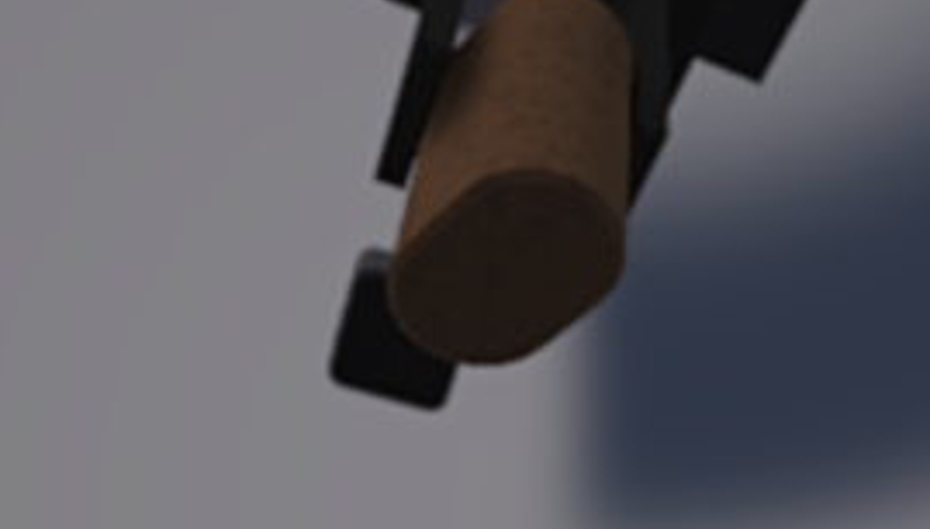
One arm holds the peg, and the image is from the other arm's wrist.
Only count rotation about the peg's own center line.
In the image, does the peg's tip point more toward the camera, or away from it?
toward

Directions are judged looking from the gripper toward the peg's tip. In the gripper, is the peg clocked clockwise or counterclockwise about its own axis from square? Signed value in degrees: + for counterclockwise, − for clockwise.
23
